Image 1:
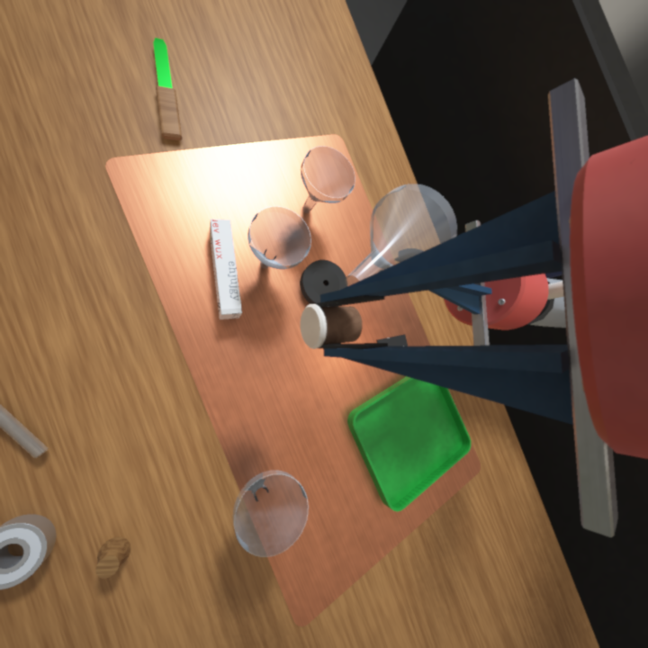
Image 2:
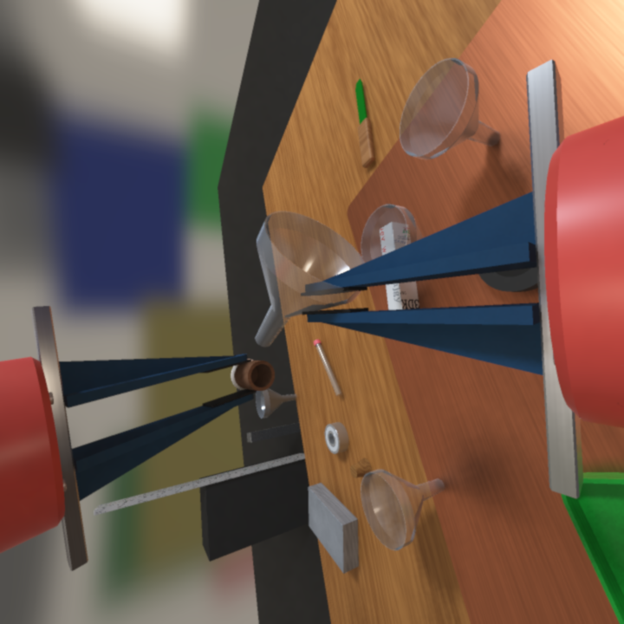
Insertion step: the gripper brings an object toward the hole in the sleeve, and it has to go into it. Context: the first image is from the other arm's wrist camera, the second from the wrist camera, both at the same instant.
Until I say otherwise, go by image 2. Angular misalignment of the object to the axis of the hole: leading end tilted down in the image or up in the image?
Down

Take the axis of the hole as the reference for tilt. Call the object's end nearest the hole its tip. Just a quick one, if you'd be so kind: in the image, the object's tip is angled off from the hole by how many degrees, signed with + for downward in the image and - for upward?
+34°

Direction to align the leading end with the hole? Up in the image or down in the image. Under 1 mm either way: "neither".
Down

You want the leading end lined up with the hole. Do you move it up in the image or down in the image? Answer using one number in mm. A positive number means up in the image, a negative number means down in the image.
-22

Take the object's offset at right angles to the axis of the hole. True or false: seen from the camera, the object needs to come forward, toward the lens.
False

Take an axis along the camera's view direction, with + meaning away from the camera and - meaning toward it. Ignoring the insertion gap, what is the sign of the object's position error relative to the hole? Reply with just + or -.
-

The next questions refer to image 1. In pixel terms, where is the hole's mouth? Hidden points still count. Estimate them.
(350, 324)

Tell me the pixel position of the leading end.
(353, 283)

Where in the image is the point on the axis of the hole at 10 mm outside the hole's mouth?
(365, 323)

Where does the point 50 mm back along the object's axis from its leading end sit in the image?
(396, 243)

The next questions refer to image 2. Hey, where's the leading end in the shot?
(263, 340)

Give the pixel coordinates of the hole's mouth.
(261, 375)

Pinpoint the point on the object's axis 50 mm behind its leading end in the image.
(298, 283)

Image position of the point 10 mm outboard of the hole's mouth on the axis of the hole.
(269, 376)

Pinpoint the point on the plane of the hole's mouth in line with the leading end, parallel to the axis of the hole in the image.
(259, 340)

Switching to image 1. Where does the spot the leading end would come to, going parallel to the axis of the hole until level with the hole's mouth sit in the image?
(344, 283)

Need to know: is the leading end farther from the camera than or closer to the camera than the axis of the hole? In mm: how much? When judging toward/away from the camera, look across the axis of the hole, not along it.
Farther, 5 mm
